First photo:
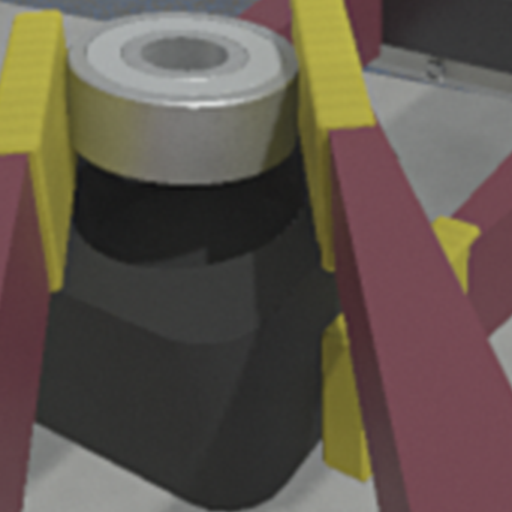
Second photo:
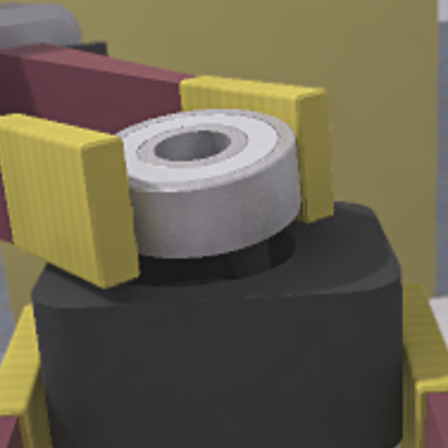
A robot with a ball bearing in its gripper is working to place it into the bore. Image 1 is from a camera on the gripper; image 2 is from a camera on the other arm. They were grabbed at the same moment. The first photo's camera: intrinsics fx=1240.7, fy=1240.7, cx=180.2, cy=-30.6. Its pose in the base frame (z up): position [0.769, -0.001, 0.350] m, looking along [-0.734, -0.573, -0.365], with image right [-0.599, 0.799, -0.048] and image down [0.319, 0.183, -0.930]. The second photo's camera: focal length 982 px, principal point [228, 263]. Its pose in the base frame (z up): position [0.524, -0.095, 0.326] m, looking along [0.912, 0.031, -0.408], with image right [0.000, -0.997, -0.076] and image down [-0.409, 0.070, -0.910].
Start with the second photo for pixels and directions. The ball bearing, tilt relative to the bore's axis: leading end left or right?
Right

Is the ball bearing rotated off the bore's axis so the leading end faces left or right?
Right

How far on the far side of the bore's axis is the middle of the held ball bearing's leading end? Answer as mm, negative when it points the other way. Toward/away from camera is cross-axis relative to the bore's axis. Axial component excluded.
-2.8

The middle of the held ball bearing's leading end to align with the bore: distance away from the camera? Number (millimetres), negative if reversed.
2.8

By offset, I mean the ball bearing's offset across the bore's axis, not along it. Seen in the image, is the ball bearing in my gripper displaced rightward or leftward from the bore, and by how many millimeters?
Rightward, 1.7 mm

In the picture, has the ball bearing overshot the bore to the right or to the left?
It has overshot to the right.

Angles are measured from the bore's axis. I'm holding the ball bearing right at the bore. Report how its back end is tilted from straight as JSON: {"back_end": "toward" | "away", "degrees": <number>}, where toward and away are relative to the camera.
{"back_end": "toward", "degrees": 10}
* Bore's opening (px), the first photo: [187, 189]
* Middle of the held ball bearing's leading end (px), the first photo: [181, 127]
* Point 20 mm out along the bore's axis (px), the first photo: [169, 52]
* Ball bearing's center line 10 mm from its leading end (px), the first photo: [184, 55]
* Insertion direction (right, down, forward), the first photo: [0.11, 0.90, 0.42]
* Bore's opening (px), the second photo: [193, 250]
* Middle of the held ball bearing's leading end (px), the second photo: [201, 209]
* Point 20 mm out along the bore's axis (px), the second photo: [182, 120]
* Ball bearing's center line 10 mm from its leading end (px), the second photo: [192, 146]
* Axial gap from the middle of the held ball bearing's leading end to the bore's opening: 7.1 mm
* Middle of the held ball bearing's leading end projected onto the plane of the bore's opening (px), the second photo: [205, 255]
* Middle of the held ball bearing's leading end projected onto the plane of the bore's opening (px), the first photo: [187, 174]

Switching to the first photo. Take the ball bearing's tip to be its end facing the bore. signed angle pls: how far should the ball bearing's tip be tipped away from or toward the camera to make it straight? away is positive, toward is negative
+6°
